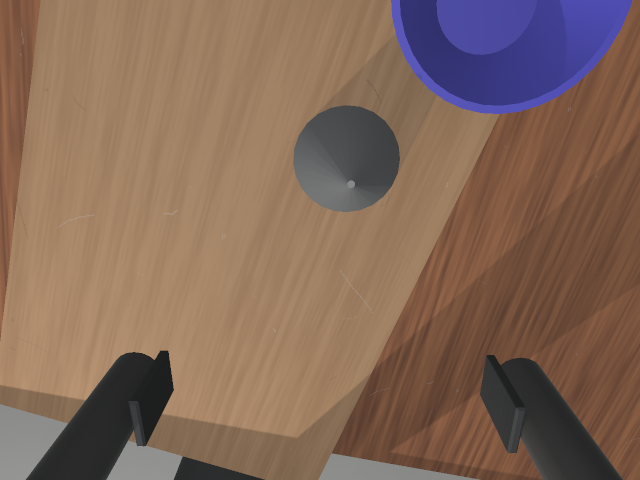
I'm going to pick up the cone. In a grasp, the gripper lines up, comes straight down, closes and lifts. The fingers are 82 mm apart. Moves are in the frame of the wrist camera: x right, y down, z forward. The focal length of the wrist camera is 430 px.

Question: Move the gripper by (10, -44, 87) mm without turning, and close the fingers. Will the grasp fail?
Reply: Yes
